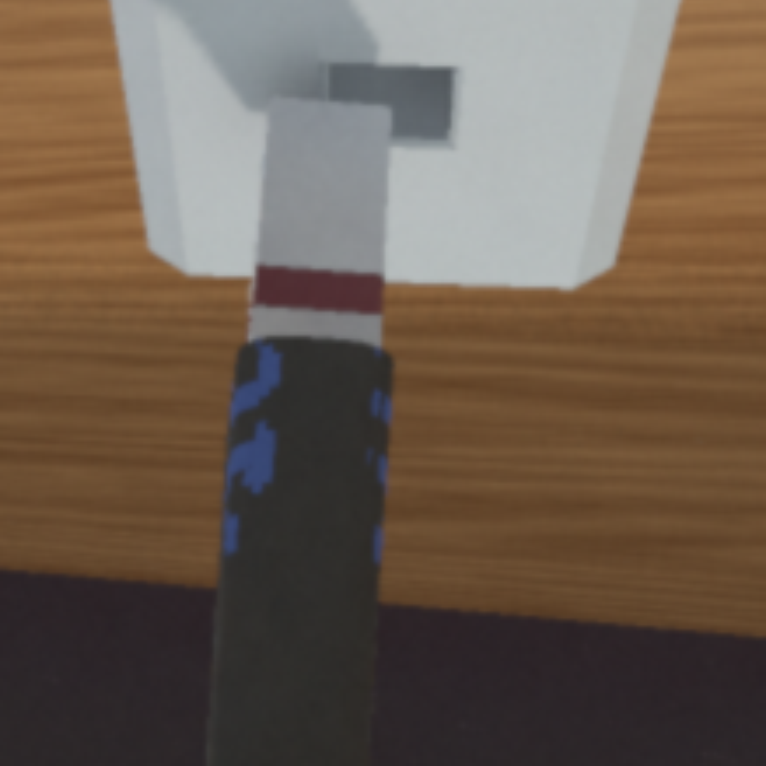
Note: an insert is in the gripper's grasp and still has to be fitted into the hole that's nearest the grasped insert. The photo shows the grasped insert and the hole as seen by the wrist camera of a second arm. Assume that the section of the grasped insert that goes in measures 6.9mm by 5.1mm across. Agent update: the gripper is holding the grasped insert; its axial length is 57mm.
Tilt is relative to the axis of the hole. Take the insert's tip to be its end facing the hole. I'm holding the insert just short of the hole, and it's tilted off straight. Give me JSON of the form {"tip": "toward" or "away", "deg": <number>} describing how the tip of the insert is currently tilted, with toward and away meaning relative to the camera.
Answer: {"tip": "away", "deg": 3}
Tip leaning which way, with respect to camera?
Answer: Away from the camera.
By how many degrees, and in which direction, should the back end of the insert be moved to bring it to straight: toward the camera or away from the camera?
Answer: 3°, away from the camera
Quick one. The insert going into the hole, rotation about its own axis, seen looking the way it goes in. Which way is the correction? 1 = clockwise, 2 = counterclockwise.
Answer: 2
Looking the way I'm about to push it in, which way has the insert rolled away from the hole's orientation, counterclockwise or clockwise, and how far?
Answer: Clockwise, 4°.
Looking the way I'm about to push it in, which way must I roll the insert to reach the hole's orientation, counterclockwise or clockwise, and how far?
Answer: Counterclockwise, 4°.
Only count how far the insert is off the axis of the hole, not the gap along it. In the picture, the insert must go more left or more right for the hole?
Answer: More right
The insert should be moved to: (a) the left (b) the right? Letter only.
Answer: b
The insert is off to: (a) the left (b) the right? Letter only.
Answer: a
